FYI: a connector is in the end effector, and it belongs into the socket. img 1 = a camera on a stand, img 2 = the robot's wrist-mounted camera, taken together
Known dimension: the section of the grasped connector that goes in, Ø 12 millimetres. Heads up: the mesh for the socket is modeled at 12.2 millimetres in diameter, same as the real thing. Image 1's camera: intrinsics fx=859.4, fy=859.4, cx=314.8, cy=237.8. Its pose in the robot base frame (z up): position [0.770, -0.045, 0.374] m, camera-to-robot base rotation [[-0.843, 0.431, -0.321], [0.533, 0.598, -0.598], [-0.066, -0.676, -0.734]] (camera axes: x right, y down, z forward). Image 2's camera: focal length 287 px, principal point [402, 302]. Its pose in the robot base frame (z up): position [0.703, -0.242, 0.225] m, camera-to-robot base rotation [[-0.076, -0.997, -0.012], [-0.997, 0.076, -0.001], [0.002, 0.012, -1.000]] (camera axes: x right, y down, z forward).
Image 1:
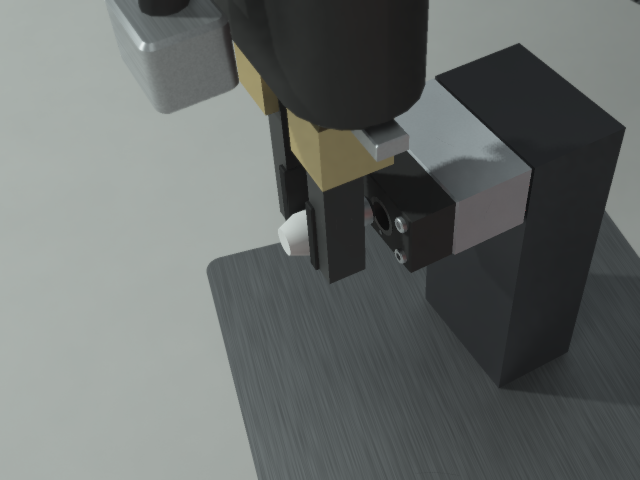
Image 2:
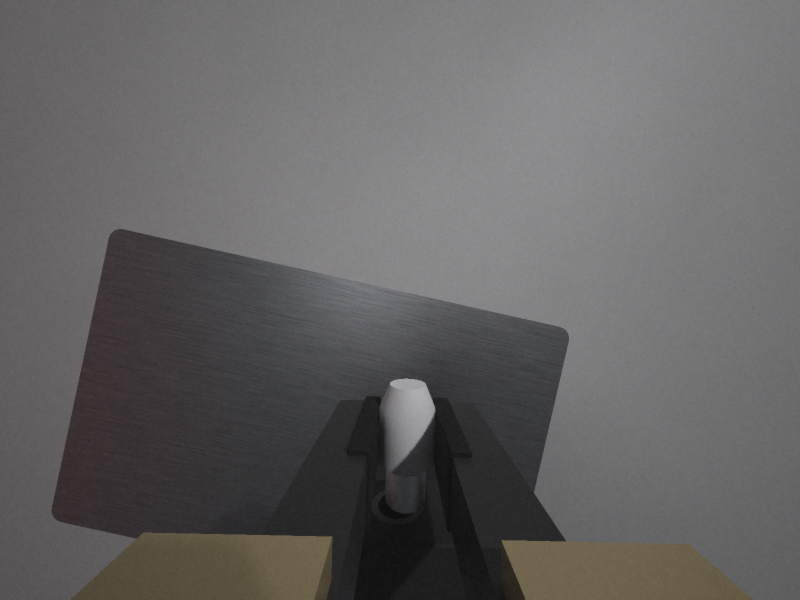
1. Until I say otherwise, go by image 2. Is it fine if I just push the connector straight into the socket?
No. Shift the connector 0.2 cm left and 0.5 cm away from the camera. Then guide it straight in.
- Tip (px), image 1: [369, 207]
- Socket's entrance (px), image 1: [381, 216]
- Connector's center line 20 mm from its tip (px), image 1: [323, 225]
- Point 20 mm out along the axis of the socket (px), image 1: [336, 235]
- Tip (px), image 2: [405, 504]
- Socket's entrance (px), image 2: [397, 504]
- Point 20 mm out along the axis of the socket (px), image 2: [397, 442]
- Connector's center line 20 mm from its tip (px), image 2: [406, 438]
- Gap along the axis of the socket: 0.4 cm
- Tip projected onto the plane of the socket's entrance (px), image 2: [405, 515]
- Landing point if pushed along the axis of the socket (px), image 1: [377, 203]
